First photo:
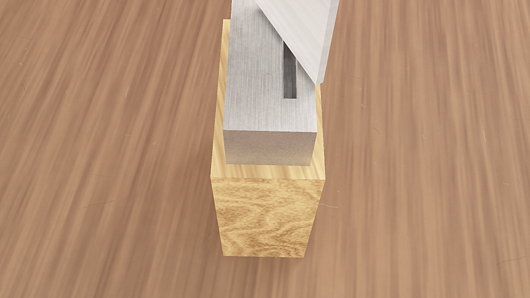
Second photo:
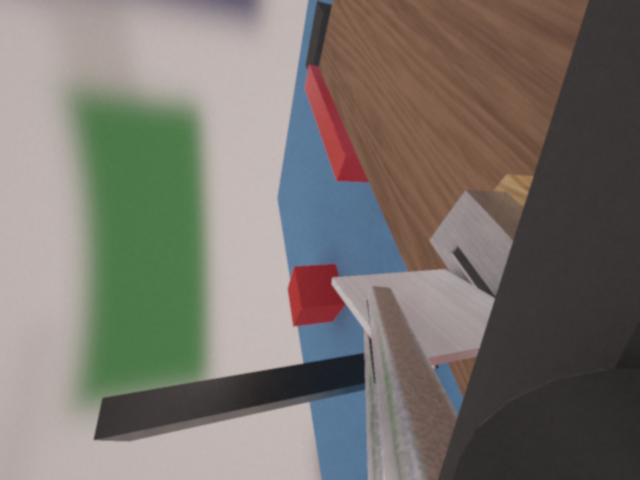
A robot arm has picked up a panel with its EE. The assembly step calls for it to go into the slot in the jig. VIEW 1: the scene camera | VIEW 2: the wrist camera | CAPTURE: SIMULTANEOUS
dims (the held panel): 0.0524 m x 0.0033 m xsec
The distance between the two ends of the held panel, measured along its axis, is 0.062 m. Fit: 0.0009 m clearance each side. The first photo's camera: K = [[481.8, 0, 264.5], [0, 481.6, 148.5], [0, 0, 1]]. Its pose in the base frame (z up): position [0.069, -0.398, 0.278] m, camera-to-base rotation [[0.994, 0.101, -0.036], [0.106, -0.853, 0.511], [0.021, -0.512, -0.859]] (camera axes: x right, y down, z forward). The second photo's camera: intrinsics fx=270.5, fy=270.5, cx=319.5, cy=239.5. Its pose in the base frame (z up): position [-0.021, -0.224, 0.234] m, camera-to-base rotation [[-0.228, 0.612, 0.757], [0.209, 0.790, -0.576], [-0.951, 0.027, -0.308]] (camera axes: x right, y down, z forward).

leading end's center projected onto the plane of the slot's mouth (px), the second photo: (491, 297)
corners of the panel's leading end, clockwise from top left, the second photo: (445, 269), (554, 333), (551, 341), (443, 275)
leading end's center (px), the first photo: (287, 39)
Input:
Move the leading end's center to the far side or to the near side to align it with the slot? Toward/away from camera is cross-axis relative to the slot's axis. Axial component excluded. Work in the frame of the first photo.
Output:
near side
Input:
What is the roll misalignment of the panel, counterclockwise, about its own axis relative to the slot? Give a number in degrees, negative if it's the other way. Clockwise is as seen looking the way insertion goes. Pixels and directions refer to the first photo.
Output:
28
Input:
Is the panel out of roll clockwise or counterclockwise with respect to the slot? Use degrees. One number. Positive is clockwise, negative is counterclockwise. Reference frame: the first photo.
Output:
-28
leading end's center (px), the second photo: (487, 298)
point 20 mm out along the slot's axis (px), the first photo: (292, 8)
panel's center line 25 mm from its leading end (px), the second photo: (440, 303)
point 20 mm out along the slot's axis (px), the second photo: (451, 300)
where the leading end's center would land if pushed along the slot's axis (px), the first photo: (286, 42)
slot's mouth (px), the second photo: (487, 296)
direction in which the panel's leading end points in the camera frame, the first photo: [-0.02, 0.51, 0.86]
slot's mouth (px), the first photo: (289, 45)
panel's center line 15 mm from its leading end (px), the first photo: (289, 12)
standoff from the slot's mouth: 2.0 mm
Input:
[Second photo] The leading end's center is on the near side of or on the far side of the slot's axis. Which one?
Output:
near side
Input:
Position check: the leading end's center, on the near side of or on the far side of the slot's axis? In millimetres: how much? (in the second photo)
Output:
near side, 1.5 mm
